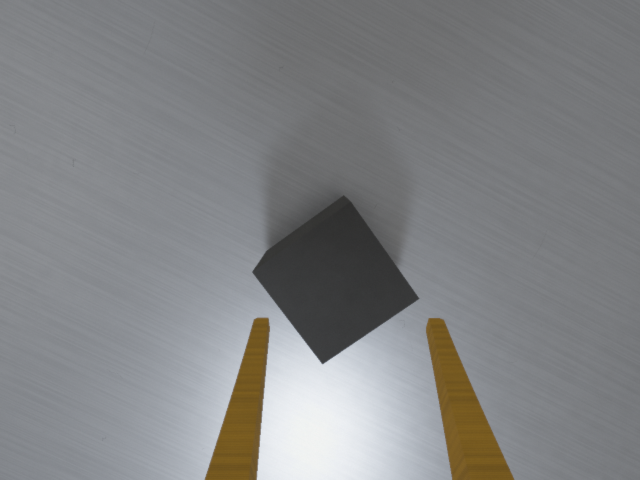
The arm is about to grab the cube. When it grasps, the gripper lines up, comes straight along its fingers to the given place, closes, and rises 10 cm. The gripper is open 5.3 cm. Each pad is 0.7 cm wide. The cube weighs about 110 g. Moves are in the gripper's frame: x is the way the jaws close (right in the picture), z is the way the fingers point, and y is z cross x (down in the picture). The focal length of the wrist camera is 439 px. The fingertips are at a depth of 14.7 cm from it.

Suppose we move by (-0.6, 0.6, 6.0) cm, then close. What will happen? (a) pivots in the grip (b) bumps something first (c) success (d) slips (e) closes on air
b

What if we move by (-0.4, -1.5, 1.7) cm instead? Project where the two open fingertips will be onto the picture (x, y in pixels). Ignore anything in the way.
(259, 255) and (414, 256)

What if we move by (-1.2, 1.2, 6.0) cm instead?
(256, 228) and (373, 229)

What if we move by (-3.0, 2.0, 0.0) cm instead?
(190, 353) and (335, 354)

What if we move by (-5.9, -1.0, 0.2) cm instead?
(83, 296) and (247, 297)

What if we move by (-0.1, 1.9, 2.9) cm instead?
(275, 292) and (403, 293)

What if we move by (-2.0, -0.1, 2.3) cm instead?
(219, 269) and (361, 270)

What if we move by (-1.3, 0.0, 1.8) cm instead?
(238, 281) and (383, 281)
